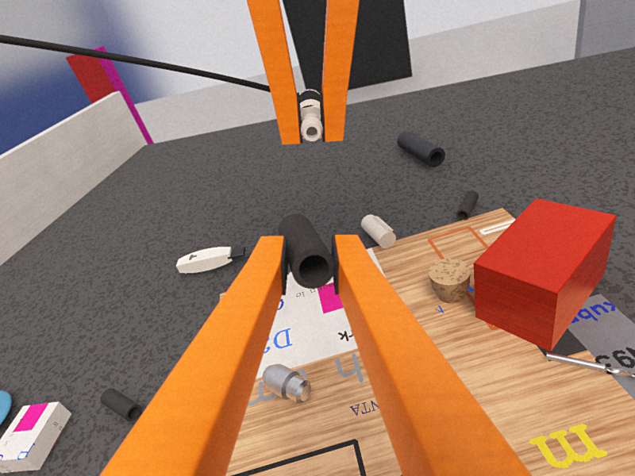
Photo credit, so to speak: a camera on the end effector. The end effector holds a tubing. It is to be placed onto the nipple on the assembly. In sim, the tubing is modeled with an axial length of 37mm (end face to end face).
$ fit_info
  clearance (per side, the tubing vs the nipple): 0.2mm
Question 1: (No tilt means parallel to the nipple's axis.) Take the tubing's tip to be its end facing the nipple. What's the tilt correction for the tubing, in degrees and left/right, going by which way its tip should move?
10° right

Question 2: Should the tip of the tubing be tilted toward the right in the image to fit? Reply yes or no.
yes

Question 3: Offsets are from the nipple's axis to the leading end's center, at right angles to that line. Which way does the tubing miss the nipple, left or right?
left

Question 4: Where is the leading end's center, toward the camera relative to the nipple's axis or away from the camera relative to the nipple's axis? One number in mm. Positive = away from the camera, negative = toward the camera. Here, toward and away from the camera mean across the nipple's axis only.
34.4

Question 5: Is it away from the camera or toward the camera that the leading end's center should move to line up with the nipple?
Toward

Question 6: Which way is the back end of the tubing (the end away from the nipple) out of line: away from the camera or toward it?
Toward it

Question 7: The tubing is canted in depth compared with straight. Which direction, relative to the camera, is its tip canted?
Away from the camera

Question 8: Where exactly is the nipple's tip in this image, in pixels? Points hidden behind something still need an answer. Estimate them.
(311, 132)

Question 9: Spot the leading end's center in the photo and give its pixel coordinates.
(295, 230)

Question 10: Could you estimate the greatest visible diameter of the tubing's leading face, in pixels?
34 px

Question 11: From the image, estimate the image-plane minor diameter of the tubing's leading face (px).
32 px

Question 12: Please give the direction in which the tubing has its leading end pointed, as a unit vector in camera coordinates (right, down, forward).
[-0.20, -0.33, 0.92]

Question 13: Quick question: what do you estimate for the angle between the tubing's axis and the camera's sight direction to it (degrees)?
20 degrees

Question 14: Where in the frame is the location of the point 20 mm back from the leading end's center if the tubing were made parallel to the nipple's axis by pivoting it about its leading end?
(293, 254)

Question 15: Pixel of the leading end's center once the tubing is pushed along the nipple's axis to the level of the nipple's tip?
(296, 215)
